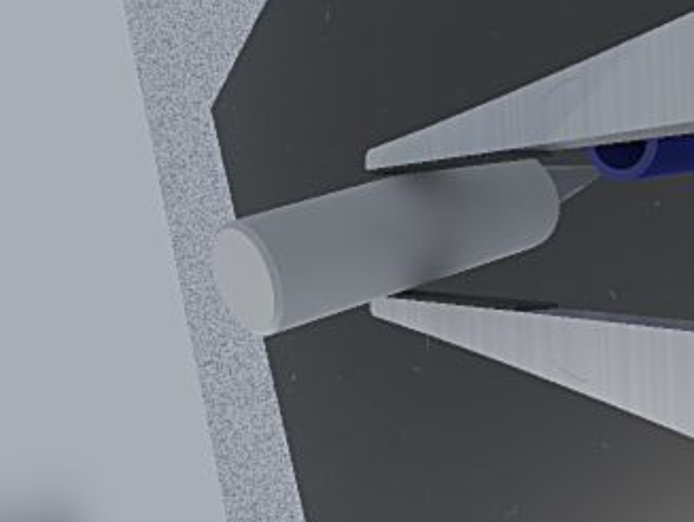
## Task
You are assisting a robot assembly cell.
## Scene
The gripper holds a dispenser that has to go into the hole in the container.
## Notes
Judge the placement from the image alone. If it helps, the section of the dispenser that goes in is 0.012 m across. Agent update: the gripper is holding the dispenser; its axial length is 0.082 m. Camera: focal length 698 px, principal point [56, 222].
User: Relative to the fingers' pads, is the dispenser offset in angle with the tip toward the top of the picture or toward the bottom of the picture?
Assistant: Up
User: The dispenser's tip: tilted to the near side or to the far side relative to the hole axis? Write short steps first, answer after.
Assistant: If it were straight, the dispenser would be seen about 49° from end-on
It's seen about 37° from end-on
Its back end leans 49 - 37 = 12° to the near side, so its tip points to the far side
=> Far side
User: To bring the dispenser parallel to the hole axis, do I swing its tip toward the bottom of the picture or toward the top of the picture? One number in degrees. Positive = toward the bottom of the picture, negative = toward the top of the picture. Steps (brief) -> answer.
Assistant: Tip at [593, 172]
50 mm back along its center line: [393, 233]
If it were straight, that would be at [353, 205]
The difference has a component of 30.3 px toward the bottom of the picture
At about 5.28 px/mm, that's 30.3 / 5.28 = 5.7 mm
Its back end leans asin(5.7 / 50) = 7° that way, so its tip points toward the top of the picture
=> 7
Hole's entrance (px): [618, 138]
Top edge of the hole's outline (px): [613, 107]
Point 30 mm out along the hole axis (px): [475, 158]
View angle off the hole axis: 48 degrees
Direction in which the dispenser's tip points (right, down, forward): [0.93, -0.24, 0.27]
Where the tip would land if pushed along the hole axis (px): [618, 168]
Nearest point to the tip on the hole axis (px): [592, 142]
